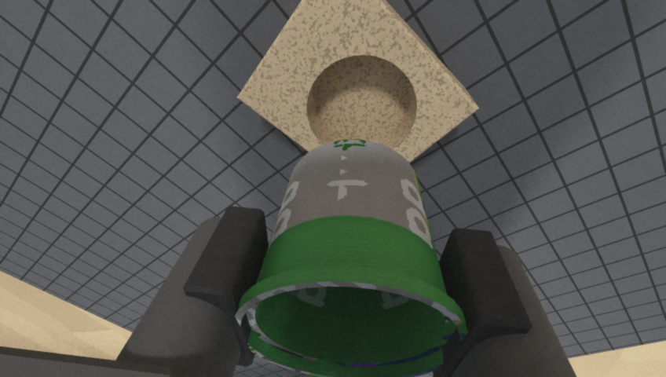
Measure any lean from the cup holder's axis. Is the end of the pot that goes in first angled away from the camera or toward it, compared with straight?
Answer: toward
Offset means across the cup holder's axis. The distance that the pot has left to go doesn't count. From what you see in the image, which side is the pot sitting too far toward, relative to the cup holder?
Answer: The left
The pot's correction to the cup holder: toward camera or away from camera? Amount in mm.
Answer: Toward camera, 6.7 mm.
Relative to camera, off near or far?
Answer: Far
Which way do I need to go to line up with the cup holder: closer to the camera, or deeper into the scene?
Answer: Closer to the camera.
